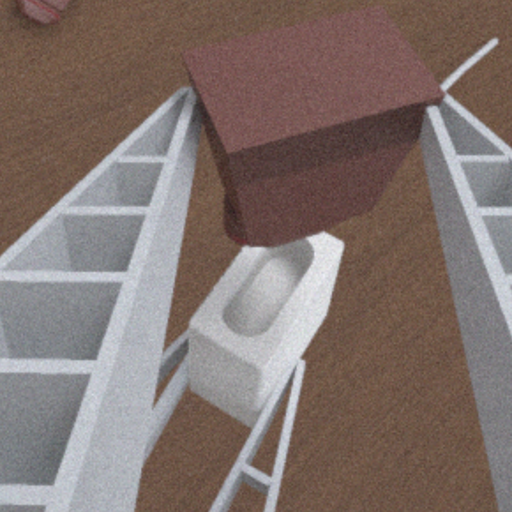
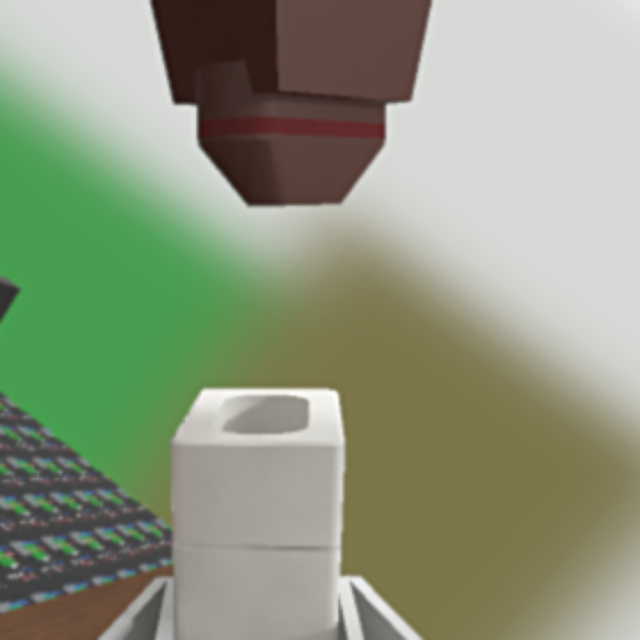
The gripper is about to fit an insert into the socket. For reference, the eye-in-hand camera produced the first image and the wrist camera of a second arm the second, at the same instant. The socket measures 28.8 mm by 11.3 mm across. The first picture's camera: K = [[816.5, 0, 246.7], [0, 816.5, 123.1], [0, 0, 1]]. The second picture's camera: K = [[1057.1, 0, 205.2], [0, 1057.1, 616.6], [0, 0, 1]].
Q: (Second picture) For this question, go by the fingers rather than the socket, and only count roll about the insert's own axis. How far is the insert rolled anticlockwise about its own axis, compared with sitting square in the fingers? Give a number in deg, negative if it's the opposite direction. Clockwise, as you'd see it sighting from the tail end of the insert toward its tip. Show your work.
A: Across its tip, its midline runs from (278, 206) to (313, 205)
Square in the fingers, that would run from (285, 206) to (306, 205)
So it's rolled about 23° anticlockwise
Final answer: 23
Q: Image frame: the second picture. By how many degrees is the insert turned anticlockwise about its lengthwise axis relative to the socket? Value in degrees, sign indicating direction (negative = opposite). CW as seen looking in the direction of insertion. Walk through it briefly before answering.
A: Across its tip, its midline runs from (278, 206) to (313, 205)
Matched to the socket, that would run from (273, 206) to (318, 204)
So it's rolled about 38° clockwise
Final answer: -38
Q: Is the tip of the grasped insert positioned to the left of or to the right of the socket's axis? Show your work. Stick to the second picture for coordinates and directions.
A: Tip at (295, 205), socket at (263, 412)
Gap along the axis ≈ 23.8 mm
Pushed straight in, it lands at (291, 413)
Its miss has a component of 28.4 px to the right
Scale that way ≈ 8.13 px/mm
Offset = 28.4 / 8.13 = 3.5 mm
Final answer: right
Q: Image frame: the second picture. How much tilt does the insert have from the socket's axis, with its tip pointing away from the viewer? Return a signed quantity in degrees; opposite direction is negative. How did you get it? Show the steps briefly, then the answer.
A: If it were straight, the insert would be seen about 90° from end-on
It's seen about 90° from end-on
Its tail end leans 90 - 90 = 0°
Final answer: 0
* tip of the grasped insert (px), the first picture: (291, 230)
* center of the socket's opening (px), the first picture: (269, 281)
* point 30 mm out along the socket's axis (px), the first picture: (280, 201)
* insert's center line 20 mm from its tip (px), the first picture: (299, 165)
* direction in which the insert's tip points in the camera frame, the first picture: [-0.03, 0.66, 0.75]
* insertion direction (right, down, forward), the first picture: [-0.05, 0.66, 0.75]
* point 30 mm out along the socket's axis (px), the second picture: (266, 147)
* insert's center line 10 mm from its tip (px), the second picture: (295, 109)
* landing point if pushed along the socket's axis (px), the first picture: (282, 291)
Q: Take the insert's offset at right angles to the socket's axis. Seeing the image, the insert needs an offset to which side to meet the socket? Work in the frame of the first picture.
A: The left
